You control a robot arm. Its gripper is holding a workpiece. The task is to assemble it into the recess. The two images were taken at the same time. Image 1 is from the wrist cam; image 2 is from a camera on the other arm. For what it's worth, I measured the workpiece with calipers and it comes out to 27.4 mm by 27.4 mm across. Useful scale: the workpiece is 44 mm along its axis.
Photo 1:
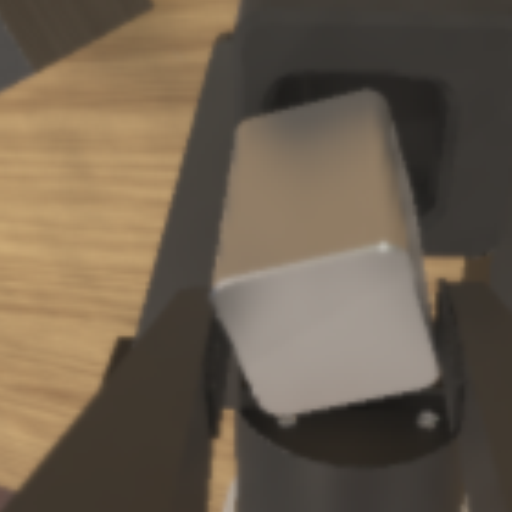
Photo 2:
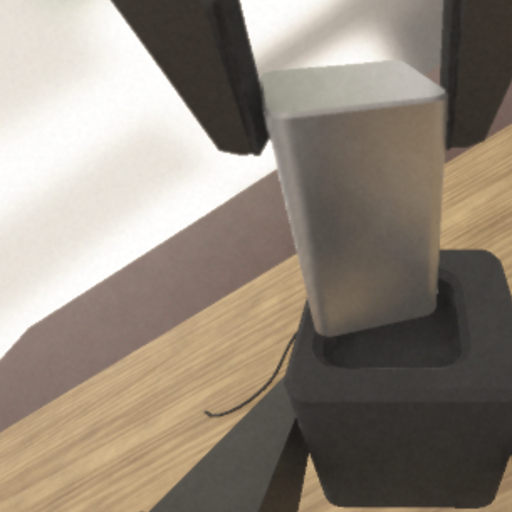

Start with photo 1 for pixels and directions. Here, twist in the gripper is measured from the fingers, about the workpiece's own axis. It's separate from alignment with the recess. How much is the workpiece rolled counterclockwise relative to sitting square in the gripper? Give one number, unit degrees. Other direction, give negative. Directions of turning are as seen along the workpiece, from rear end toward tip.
14
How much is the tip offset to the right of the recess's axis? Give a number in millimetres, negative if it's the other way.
-5.9
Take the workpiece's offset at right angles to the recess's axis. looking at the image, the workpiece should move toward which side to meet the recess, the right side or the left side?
the right side
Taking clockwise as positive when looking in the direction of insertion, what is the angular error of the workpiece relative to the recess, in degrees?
-17°
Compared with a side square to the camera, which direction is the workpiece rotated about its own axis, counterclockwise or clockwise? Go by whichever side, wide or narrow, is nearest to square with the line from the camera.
Counterclockwise
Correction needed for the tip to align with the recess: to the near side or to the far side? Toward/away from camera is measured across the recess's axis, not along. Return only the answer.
Far side
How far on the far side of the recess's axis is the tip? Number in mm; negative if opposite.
-2.1
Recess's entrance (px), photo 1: (358, 158)
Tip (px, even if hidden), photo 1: (326, 167)
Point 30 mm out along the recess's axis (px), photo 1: (366, 258)
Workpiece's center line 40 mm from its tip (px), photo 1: (329, 318)
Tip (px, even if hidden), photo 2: (366, 288)
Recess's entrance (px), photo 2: (392, 311)
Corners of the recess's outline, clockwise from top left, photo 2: (336, 272), (452, 271), (465, 361), (317, 362)
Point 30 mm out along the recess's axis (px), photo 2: (387, 199)
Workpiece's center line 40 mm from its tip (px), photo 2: (348, 108)
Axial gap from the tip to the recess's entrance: 6.0 mm
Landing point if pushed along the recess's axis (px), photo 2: (368, 307)
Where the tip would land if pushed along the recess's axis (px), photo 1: (326, 150)
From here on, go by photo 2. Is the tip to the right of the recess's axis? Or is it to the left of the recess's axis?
Left
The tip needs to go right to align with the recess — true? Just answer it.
Yes
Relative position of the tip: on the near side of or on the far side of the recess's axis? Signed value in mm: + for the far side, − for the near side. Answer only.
2.2
